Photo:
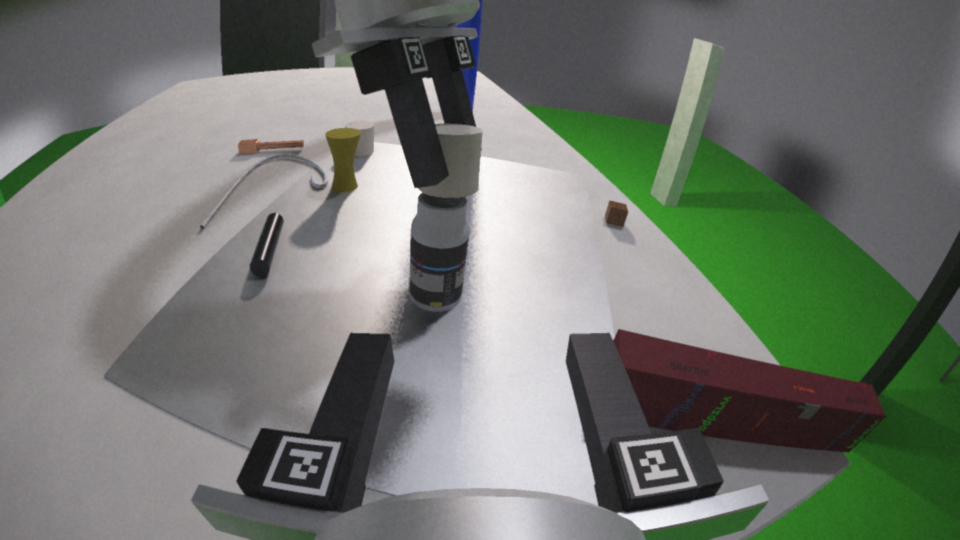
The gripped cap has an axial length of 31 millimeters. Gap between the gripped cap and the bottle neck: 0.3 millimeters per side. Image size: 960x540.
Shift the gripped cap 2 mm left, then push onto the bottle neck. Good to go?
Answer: Not yet. Swing the gripped cap's back end 3 deg right and 7 deg towards the camera, pivoting on its leading end. Then make that move, and guide it straight on.

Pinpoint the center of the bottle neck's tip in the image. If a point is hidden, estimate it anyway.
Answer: x=442, y=198

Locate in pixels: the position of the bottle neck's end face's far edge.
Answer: x=443, y=188

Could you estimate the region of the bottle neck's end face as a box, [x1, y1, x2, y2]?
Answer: [418, 188, 466, 209]

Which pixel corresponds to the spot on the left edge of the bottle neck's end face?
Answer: x=418, y=196

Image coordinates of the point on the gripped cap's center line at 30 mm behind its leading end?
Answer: x=450, y=131

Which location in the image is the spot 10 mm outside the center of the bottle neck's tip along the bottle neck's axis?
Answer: x=444, y=181

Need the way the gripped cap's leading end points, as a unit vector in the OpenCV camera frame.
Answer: [-0.07, 0.87, 0.49]

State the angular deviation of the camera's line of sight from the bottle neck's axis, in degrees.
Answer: 64 deg

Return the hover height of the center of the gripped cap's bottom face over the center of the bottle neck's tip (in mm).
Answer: 6 mm

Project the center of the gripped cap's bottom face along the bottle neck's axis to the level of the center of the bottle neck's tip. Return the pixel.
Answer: x=446, y=198

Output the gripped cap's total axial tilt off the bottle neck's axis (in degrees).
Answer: 7 deg
